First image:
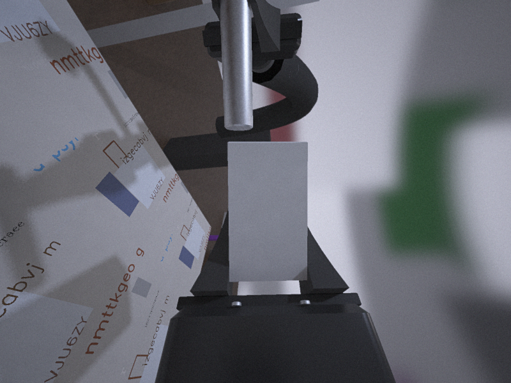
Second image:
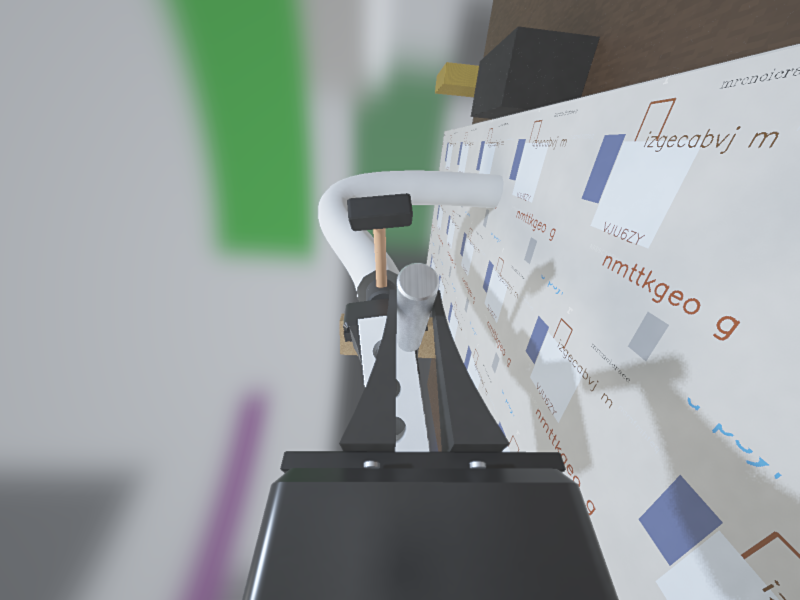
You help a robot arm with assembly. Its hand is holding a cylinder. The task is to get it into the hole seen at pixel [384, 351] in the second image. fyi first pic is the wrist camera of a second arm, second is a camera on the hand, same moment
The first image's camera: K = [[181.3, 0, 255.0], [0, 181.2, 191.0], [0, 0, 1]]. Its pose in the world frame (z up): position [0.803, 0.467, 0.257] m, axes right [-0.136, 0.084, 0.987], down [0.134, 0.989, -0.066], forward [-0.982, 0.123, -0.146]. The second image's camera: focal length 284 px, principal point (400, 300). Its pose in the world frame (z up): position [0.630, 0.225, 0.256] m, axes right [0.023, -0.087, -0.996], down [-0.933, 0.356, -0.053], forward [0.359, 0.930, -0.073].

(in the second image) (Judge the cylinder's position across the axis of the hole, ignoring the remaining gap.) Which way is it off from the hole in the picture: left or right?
Right

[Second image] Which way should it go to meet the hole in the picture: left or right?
Left

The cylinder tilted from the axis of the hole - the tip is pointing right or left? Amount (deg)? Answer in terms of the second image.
0°

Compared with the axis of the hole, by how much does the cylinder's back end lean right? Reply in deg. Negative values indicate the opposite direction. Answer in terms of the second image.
0

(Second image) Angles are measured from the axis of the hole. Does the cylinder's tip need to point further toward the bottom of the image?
No

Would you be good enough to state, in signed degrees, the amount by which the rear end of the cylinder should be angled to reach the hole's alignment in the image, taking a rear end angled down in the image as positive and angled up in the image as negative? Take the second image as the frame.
+7°

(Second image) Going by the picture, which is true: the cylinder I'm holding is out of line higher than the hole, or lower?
higher

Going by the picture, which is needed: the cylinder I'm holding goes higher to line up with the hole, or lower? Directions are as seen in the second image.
lower
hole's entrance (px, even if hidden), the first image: (268, 151)
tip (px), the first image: (238, 128)
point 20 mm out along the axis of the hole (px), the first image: (268, 122)
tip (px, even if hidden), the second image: (409, 340)
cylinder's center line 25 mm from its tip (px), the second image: (410, 330)
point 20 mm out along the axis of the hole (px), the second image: (383, 348)
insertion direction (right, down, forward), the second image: [-0.02, 0.27, 0.96]
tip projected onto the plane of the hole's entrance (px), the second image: (408, 342)
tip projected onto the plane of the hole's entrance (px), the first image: (239, 150)
